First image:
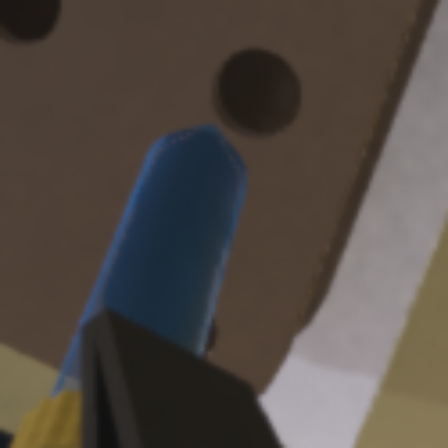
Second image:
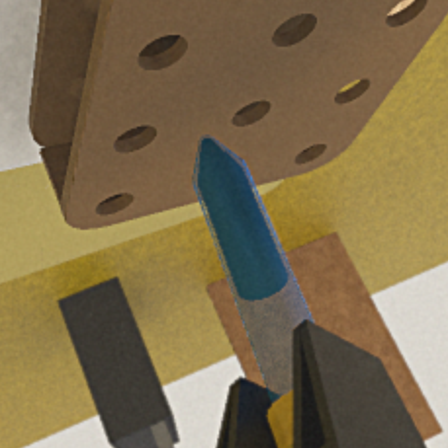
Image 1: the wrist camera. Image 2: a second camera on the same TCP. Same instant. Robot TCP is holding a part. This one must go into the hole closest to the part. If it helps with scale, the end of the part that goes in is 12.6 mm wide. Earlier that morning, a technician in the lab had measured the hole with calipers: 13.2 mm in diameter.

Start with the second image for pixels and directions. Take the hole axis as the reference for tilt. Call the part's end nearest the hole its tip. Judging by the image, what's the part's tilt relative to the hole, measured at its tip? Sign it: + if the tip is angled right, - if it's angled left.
3°

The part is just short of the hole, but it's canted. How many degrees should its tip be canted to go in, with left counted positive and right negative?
+3°

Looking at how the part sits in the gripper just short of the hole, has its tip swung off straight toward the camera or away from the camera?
Its tip has swung 16° away from the camera.

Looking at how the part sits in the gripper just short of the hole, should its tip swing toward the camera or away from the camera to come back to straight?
Its tip should swing 16° toward the camera.

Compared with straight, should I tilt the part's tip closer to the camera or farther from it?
Closer to the camera.

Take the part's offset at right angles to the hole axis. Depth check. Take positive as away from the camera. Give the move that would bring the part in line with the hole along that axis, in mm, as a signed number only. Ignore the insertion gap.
+1

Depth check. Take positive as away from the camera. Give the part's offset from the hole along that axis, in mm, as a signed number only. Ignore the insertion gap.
-1

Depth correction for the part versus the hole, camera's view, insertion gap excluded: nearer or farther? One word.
farther
